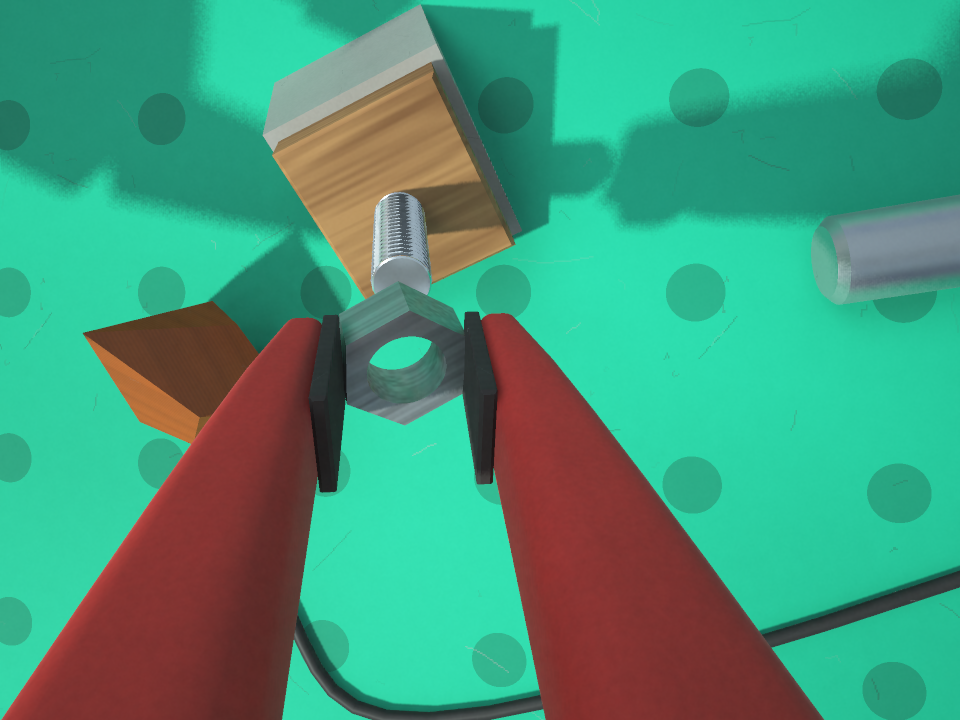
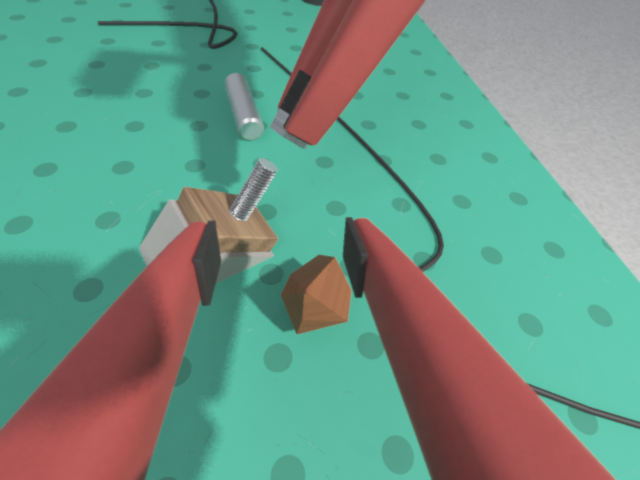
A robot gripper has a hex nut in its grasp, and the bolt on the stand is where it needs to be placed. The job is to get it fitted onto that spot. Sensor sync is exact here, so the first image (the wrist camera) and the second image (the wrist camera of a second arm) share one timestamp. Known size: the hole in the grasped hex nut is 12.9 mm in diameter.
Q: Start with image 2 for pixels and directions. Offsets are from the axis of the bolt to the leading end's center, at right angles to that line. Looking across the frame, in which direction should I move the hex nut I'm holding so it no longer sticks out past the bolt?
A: To the left.

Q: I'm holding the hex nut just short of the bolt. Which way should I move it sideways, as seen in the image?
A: Left.

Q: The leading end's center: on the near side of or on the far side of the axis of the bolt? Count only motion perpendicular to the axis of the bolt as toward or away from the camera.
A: Near side

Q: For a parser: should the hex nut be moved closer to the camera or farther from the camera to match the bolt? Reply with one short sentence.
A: It should be moved farther from the camera.

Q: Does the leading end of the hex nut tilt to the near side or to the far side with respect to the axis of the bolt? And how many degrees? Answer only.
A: Near side, 9°

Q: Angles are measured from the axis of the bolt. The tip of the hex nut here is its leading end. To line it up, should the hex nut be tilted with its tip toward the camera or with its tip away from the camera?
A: Tilt it 9° with its tip away from the camera.
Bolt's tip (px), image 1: (401, 284)
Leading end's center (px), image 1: (396, 338)
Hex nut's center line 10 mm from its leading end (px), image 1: (406, 370)
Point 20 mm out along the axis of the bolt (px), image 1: (403, 337)
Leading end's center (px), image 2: (288, 138)
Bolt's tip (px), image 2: (268, 164)
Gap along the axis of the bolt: 18 mm
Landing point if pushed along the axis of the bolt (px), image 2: (271, 166)
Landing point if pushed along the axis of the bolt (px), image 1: (395, 290)

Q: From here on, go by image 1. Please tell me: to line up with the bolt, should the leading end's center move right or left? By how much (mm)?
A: Right, 1 mm

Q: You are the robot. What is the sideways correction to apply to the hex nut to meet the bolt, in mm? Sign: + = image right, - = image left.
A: +1 mm
